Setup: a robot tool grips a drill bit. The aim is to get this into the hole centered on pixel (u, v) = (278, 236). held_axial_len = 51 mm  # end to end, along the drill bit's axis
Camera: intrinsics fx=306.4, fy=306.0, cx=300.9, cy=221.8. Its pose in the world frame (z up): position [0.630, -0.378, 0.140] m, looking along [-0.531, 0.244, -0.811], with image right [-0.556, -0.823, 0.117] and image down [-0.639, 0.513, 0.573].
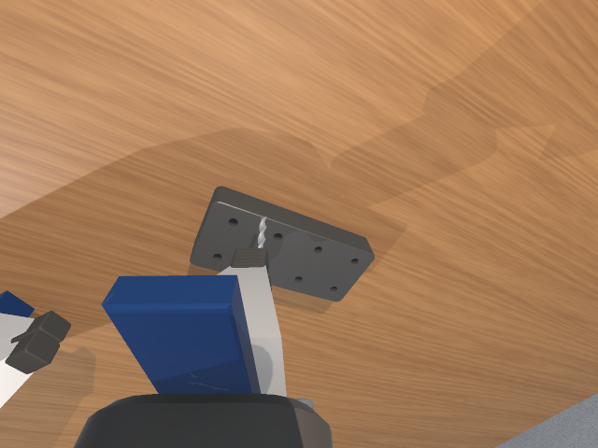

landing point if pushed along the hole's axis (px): (263, 207)
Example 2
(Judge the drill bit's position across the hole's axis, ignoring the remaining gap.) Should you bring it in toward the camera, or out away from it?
Out away from it
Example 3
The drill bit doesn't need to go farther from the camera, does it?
Yes, it does.
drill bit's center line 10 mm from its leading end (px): (262, 232)
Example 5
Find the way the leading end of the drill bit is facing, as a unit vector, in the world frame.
[-0.01, -0.08, -1.00]
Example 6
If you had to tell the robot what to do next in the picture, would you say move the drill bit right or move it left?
I'd say move it right.
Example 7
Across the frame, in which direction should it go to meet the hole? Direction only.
right
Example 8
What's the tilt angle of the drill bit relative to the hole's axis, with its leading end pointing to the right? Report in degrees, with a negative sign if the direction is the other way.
4
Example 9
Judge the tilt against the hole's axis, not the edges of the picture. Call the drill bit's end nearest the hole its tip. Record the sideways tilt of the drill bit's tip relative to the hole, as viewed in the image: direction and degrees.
Right, 4°
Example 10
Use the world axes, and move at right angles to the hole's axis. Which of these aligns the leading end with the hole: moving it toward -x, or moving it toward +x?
-x
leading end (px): (263, 218)
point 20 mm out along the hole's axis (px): (280, 263)
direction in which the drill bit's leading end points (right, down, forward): [-0.04, -0.60, 0.80]
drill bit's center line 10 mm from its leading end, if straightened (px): (264, 231)
